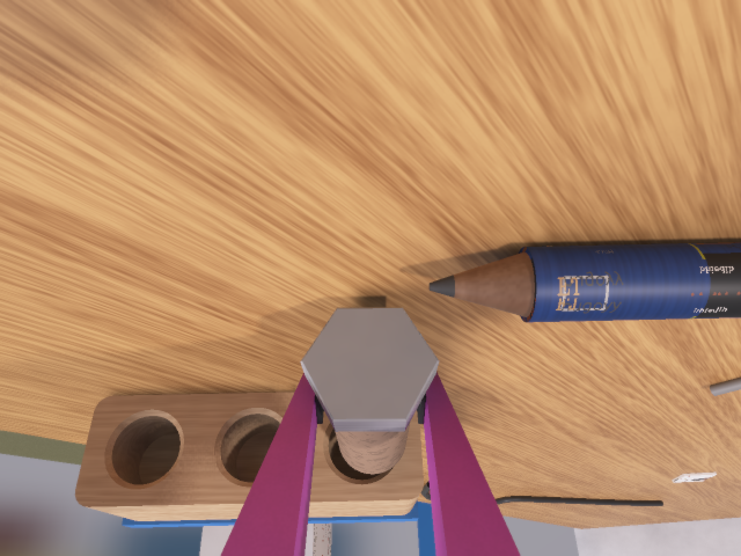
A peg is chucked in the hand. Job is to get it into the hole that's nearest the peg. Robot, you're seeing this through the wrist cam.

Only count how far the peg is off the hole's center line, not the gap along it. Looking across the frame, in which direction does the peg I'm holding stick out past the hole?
To the right.
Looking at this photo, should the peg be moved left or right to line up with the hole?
It should be moved left.
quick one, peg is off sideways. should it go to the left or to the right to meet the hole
to the left
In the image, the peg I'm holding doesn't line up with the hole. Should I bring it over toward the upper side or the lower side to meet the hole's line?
lower
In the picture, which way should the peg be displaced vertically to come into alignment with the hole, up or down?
Down
